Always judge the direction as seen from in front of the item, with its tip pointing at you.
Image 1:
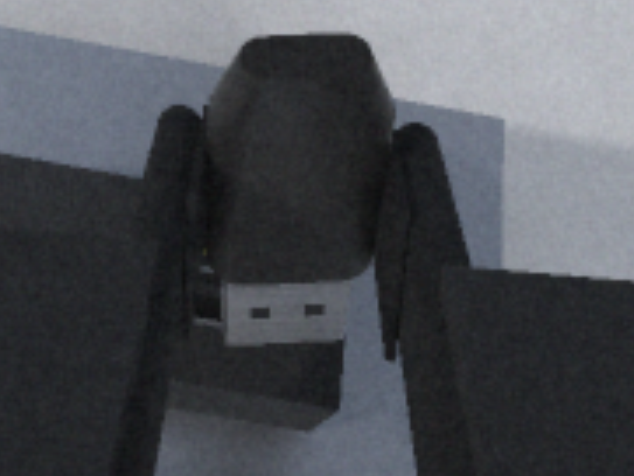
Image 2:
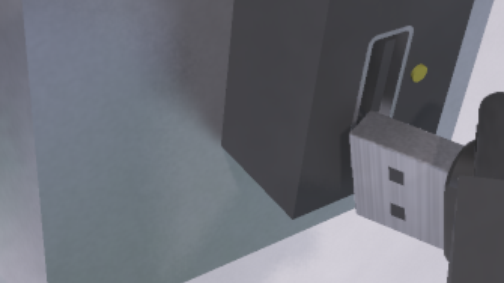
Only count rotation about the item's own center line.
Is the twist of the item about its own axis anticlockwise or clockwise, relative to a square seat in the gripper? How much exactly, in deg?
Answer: 9° clockwise
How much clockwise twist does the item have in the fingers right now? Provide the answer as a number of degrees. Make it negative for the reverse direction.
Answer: 9
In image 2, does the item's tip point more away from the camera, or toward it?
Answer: Away
